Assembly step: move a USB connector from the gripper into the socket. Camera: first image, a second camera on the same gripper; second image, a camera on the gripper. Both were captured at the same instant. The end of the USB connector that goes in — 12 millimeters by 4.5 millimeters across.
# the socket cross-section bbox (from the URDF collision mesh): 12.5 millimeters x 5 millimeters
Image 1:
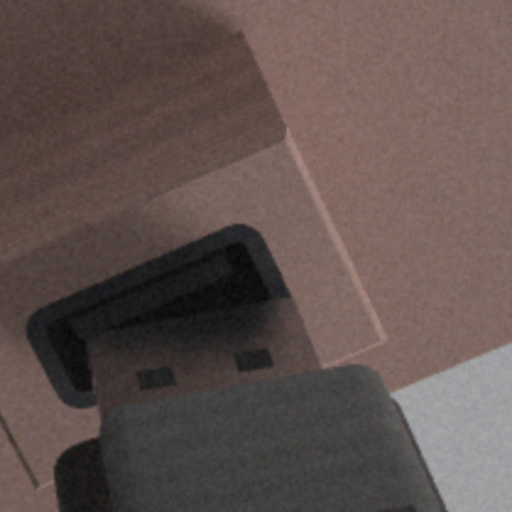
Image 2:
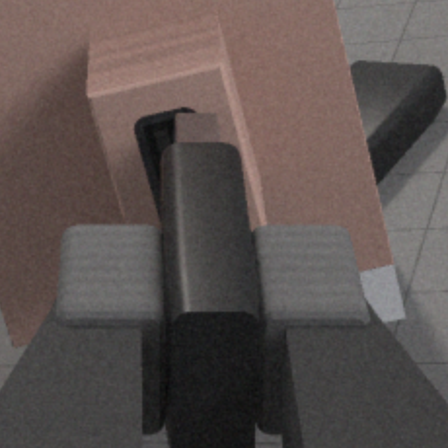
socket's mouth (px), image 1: [159, 317]
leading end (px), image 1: [194, 348]
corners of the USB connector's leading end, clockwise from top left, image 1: [82, 333], [293, 294], [305, 363], [96, 402]
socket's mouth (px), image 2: [179, 171]
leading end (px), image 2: [195, 163]
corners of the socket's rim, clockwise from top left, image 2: [142, 125], [188, 115], [215, 215], [171, 225]
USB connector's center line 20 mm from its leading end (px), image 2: [203, 261]
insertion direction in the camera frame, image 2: [0.00, -0.39, 0.92]
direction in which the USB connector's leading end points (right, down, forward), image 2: [0.00, -0.39, 0.92]
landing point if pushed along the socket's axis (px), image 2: [195, 158]
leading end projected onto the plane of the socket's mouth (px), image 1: [191, 337]
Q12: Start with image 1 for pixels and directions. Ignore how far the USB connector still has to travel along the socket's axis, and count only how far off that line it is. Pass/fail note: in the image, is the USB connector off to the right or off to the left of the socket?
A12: Off to the right
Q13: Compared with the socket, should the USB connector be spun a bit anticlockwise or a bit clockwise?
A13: anticlockwise
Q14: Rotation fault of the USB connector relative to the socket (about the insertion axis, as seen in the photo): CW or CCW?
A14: CW
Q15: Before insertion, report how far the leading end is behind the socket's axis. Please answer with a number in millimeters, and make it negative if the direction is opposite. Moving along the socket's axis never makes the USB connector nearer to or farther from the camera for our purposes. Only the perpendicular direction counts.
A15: 2
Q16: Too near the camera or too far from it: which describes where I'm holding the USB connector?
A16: Too far from it.
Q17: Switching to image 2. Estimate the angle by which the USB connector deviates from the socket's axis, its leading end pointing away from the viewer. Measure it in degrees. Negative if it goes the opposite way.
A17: 0.1
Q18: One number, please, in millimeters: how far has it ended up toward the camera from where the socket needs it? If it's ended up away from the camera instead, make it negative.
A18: +1 mm
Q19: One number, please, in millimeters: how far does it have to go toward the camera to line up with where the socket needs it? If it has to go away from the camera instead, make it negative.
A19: -1 mm
